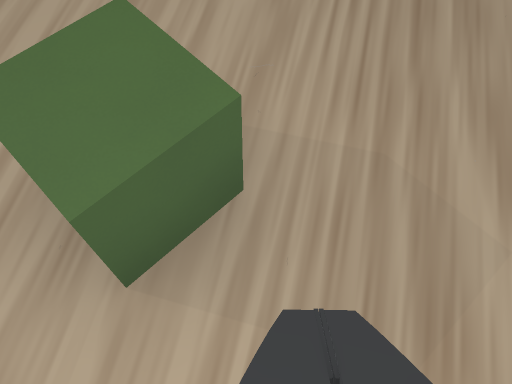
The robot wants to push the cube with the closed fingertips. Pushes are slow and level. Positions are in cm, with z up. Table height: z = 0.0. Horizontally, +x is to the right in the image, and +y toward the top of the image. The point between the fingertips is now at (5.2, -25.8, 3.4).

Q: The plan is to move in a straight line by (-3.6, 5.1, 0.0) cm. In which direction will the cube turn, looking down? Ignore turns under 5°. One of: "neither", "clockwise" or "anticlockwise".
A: anticlockwise
